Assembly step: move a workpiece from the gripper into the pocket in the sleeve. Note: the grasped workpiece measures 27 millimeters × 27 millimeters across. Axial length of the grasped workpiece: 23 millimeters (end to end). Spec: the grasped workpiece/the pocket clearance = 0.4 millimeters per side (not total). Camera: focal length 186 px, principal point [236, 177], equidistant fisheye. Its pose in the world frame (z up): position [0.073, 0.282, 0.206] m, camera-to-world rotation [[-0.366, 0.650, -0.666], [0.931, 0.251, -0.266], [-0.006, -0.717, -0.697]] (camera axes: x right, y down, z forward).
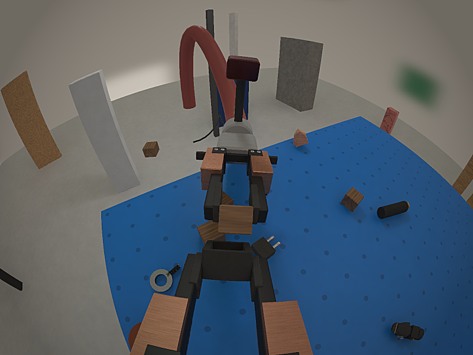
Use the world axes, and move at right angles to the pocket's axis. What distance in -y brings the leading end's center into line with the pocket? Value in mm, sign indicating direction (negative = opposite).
3

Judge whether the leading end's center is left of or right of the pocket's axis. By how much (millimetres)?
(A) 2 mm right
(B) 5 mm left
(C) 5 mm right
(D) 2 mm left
C

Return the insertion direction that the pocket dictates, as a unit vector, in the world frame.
[0.76, 0.23, -0.61]

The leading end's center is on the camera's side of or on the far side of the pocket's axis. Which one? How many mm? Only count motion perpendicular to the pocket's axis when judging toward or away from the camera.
Hard to tell from this view: probably between 3 mm to the camera's side and 13 mm to the far side. I'd look again from closer, or from another side.

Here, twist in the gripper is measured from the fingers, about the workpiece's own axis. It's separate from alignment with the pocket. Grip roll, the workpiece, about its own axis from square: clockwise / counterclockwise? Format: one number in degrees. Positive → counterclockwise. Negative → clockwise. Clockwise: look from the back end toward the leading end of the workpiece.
0

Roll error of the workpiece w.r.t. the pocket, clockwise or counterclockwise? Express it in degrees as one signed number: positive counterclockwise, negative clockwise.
0

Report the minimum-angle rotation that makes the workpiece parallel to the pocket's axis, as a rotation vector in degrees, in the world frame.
[0, 0, 0]

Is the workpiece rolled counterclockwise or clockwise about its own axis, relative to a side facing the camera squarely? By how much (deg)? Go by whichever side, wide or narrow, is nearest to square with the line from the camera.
2° counterclockwise

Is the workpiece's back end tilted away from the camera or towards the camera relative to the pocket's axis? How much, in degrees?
0°

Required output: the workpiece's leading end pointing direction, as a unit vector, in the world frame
[0.76, 0.23, -0.61]

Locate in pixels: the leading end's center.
[234, 231]

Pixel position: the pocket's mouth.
[227, 245]

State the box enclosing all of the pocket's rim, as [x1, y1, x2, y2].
[209, 241, 245, 250]

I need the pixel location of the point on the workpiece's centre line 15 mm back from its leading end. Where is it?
[235, 214]

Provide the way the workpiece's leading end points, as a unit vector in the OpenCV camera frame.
[-0.05, 0.99, -0.14]

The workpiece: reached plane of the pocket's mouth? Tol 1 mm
no

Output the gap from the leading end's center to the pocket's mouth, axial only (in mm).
12

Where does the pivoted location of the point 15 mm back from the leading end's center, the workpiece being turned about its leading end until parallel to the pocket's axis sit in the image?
[235, 214]

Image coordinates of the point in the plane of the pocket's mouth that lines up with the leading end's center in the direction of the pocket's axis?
[233, 244]
